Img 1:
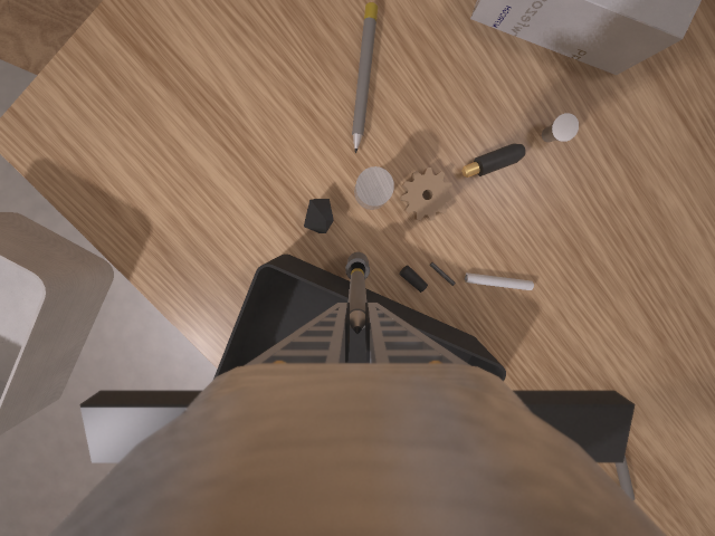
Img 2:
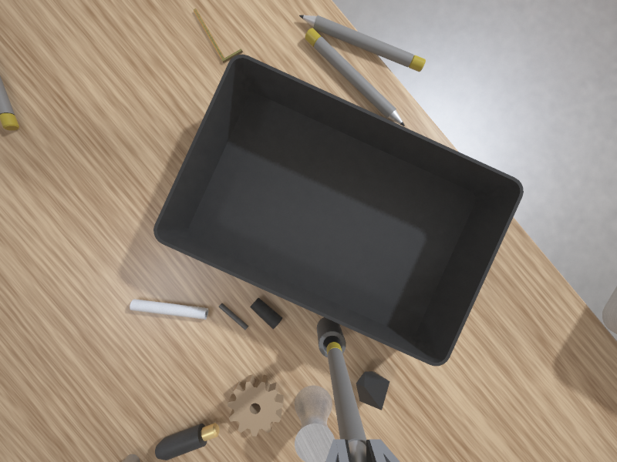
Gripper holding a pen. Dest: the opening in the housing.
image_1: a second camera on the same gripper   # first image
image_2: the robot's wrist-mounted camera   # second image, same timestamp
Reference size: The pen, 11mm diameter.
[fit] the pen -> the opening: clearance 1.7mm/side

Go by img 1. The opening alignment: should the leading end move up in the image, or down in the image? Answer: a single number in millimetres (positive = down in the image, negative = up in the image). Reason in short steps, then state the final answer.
Leading end at (357,274), opening at (357,270)
Gap along the axis ≈ 11.3 mm
Pushed straight in, it lands at (357,271)
Its miss has a component of 1.6 px down in the image
Scale that way ≈ 1.1 px/mm
Offset = 1.6 / 1.1 = 1.5 mm
Answer: -1.5
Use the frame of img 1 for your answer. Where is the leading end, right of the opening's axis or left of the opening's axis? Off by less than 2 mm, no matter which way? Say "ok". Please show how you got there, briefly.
Leading end at (357,274), opening at (357,270)
Gap along the axis ≈ 11.3 mm
Pushed straight in, it lands at (357,271)
Its miss has a component of 0.1 px left
Scale that way ≈ 1.13 px/mm
Offset = 0.1 / 1.13 = 0.1 mm
Answer: ok
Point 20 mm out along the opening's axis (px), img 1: (357,274)
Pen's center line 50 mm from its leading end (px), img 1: (357,289)
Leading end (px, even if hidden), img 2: (333,348)
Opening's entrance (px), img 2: (332,345)
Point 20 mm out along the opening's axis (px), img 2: (334,355)
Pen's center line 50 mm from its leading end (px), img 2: (340,382)
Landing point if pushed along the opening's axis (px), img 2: (332,343)
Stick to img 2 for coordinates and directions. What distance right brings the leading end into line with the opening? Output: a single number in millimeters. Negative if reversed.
-0.4
